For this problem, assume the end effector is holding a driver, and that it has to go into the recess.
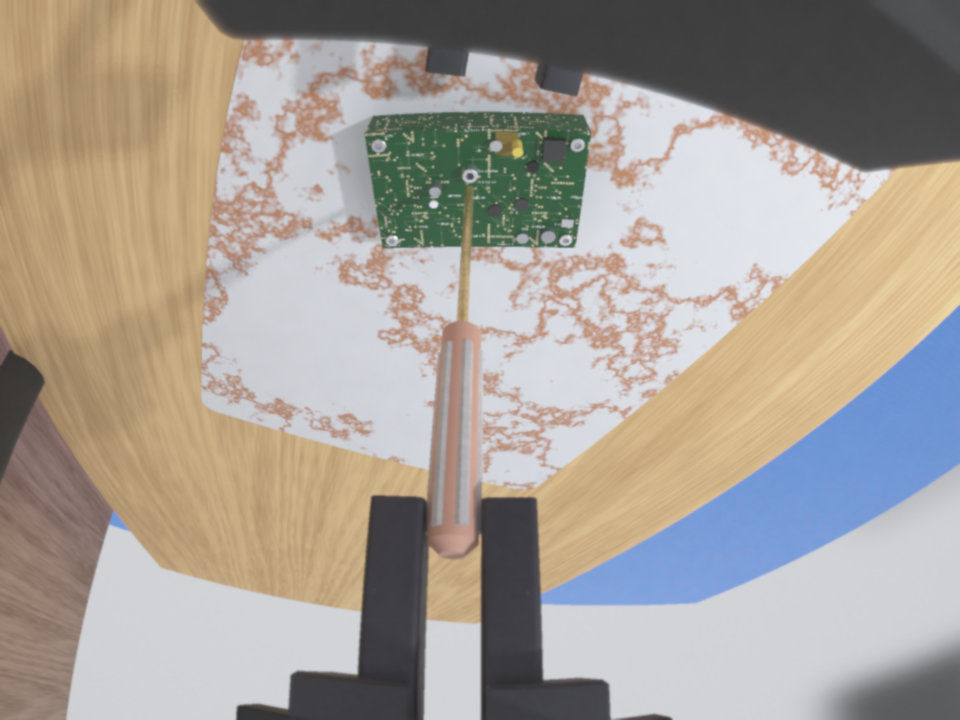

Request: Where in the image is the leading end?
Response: [469, 188]

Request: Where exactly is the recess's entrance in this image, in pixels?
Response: [469, 176]

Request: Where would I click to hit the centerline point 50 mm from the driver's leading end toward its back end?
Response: [465, 266]

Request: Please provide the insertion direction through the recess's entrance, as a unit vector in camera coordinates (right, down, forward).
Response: [0.00, -0.77, 0.64]

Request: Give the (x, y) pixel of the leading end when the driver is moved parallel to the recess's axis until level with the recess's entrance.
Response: [469, 181]

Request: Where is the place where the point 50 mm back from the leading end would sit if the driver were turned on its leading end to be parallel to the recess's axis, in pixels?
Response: [465, 267]

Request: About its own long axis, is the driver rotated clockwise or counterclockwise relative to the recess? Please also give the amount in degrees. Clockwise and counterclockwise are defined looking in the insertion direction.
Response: Hard to tell from this view: probably between 6° clockwise and 27° counterclockwise. A closer look or another angle would help.

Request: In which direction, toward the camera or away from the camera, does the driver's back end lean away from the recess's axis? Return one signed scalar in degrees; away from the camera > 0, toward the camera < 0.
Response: 0

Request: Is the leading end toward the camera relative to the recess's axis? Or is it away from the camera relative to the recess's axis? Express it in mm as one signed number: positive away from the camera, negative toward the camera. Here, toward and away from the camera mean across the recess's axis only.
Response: 2.3

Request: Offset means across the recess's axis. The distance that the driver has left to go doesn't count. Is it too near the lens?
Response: No

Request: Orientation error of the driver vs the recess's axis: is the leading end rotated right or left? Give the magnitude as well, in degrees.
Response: 0°
